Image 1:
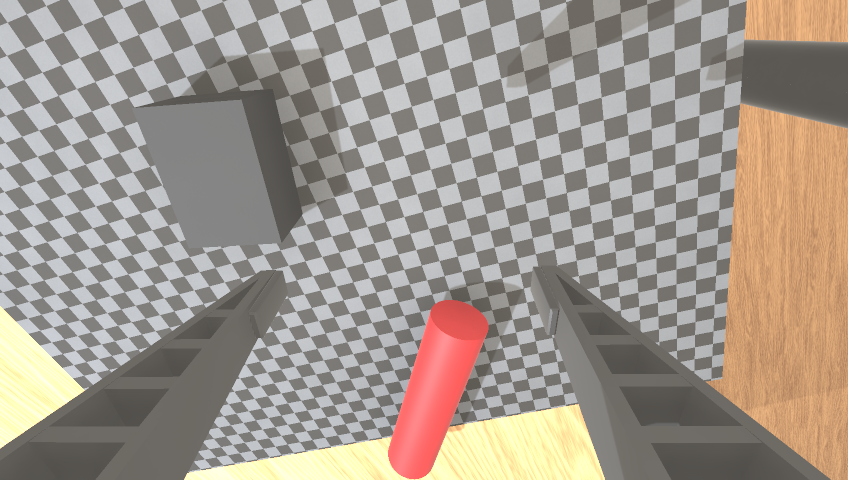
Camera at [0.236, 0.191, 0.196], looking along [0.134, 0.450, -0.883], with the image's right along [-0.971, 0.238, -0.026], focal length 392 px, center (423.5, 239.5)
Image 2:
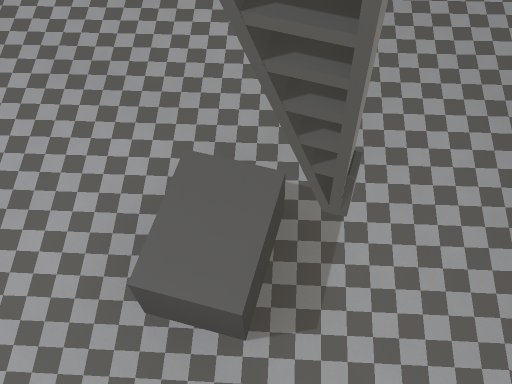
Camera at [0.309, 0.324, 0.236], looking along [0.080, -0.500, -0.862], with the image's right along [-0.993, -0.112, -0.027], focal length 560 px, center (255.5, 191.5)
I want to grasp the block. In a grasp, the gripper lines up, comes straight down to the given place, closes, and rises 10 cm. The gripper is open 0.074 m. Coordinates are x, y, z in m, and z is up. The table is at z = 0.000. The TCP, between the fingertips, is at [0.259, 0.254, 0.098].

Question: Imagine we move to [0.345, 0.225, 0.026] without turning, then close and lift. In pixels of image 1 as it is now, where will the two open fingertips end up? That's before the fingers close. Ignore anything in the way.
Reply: [142, 179] and [299, 175]

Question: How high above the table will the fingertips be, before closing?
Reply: 0.026 m

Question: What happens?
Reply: It's held firmly, and lifts cleanly.

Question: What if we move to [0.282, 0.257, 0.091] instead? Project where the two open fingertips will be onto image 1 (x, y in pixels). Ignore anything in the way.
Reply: [232, 291] and [455, 288]

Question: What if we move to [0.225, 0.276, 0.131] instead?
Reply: [402, 410] and [714, 409]
